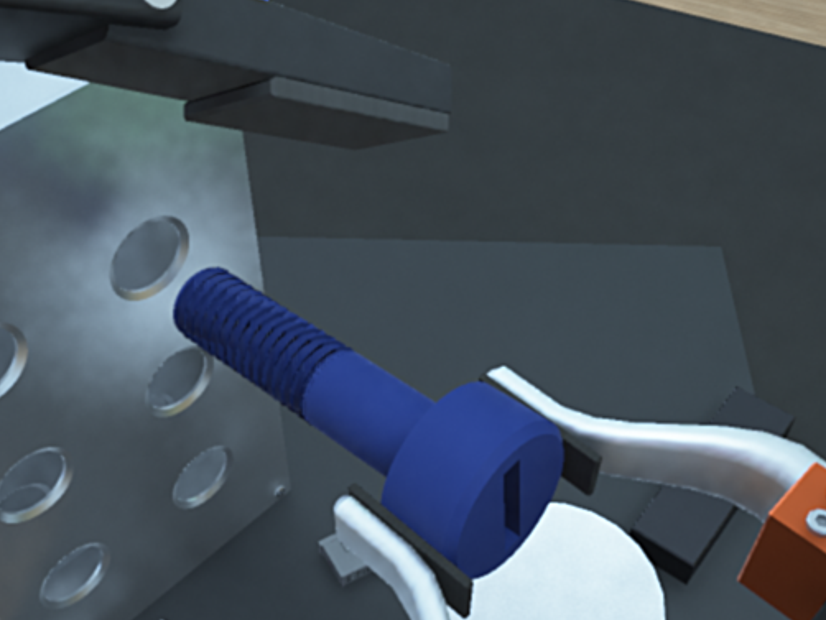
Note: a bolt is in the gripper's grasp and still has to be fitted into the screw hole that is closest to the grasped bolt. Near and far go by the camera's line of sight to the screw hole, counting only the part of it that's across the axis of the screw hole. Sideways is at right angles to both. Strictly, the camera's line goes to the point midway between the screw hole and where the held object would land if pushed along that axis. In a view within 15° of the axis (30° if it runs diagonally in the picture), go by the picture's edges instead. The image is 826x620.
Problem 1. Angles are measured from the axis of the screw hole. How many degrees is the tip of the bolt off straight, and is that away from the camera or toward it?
6°, away from the camera
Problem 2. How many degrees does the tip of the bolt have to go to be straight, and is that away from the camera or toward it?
6°, toward the camera
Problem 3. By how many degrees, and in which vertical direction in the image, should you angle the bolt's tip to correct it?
4° up
